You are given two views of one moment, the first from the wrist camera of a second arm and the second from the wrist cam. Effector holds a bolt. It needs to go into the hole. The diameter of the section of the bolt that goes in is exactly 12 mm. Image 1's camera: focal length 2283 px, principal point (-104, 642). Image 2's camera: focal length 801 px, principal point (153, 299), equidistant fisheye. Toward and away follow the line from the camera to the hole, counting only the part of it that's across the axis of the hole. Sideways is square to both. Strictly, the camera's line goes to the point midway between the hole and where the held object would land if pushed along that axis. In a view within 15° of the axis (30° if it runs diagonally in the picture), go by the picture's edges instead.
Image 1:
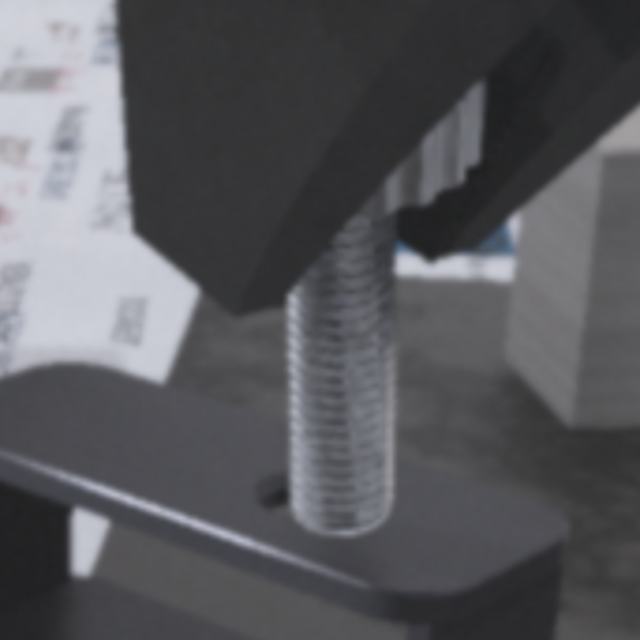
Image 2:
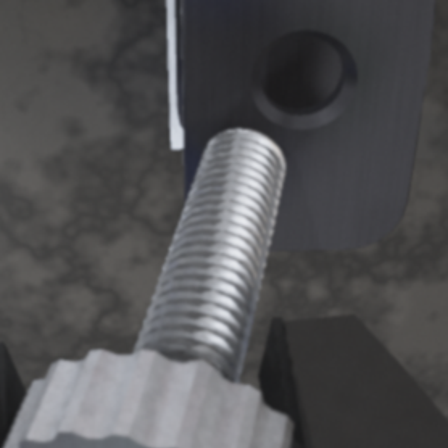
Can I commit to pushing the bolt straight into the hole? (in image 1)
No. Tilt the bolt's rear end 3 deg right and 16 deg to the far side, pivoting on its leading end. Move the bolt 3.6 mm left and 13.2 mm to the far side. Then guide it straight in.
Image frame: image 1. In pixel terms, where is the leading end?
(341, 508)
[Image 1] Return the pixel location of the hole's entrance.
(311, 494)
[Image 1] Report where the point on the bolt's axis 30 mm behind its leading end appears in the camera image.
(341, 295)
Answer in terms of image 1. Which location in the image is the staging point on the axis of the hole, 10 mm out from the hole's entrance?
(316, 419)
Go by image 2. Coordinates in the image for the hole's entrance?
(304, 81)
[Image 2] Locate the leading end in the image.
(244, 161)
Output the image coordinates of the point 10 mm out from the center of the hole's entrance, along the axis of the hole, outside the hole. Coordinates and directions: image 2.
(317, 111)
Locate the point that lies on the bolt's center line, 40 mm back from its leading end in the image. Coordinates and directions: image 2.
(182, 380)
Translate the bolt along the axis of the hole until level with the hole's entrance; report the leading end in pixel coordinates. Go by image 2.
(241, 148)
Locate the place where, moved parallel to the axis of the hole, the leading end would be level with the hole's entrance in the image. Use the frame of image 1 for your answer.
(339, 538)
